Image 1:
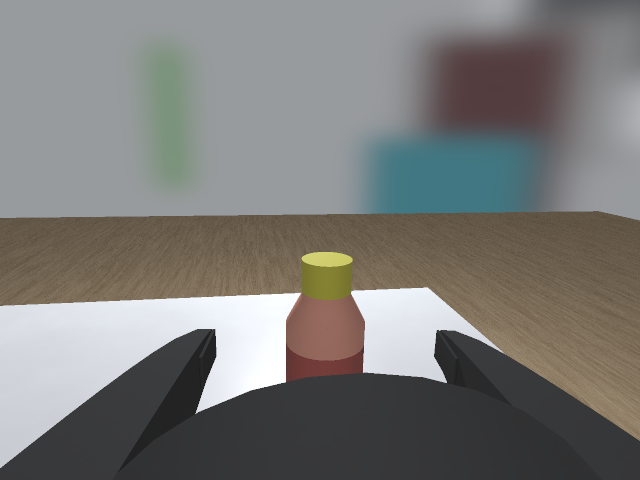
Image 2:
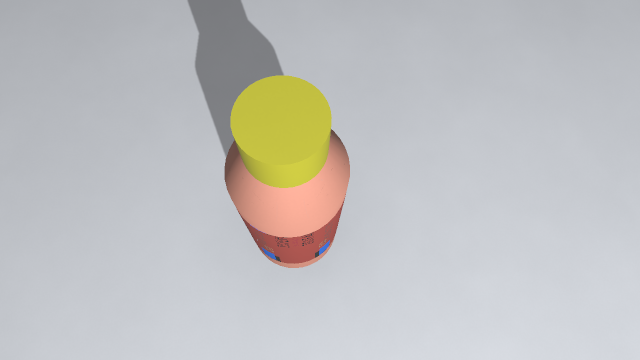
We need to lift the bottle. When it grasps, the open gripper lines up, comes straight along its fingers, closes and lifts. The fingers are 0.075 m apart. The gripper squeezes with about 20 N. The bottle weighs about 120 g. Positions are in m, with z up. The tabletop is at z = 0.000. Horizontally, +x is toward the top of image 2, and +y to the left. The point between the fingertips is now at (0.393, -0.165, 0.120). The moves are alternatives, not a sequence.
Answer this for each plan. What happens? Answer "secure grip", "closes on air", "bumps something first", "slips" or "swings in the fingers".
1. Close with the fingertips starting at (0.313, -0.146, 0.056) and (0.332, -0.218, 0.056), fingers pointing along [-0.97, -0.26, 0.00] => slips
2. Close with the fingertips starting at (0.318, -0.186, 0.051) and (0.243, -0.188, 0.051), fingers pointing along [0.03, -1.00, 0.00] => bumps something first
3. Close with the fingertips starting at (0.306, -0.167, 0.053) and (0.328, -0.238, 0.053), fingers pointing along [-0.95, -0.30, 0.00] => bumps something first
